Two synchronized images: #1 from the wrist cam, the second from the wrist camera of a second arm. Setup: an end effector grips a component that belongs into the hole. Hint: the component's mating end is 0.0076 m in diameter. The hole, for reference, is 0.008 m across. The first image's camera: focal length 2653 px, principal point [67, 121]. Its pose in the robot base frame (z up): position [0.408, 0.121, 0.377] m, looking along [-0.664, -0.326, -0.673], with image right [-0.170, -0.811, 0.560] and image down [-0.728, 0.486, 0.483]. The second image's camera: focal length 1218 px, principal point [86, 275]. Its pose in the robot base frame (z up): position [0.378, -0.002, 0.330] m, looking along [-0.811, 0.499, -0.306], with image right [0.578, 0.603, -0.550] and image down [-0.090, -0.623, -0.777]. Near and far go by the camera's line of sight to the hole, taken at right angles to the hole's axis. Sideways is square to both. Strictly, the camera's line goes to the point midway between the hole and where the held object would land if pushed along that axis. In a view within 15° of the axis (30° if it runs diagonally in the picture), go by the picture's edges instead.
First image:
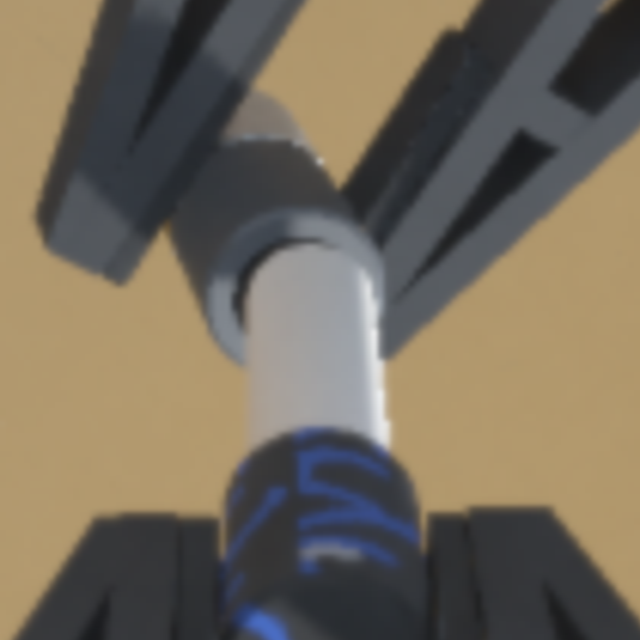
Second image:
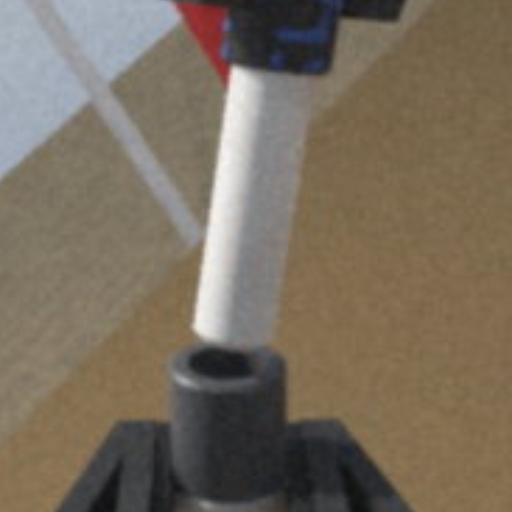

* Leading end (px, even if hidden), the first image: [310, 295]
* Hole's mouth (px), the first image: [295, 296]
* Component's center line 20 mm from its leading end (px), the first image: [317, 450]
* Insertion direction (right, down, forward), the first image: [-0.13, -0.34, 0.93]
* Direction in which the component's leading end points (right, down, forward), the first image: [0.06, -0.36, 0.93]
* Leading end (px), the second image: [232, 341]
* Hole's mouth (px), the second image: [227, 362]
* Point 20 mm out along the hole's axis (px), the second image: [224, 168]
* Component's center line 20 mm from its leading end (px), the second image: [263, 138]
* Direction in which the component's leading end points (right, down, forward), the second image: [-0.11, 0.96, 0.27]
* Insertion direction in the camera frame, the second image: [0.06, 0.93, 0.37]
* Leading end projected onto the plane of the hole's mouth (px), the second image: [232, 367]
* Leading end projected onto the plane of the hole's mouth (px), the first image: [299, 277]

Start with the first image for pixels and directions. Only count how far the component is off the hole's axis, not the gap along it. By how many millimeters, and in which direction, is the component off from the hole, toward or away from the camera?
1.0 mm toward the camera

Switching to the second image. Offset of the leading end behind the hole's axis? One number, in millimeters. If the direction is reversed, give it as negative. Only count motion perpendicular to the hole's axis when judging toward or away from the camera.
-1.2

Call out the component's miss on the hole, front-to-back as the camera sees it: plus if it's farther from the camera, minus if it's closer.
-1.2 mm
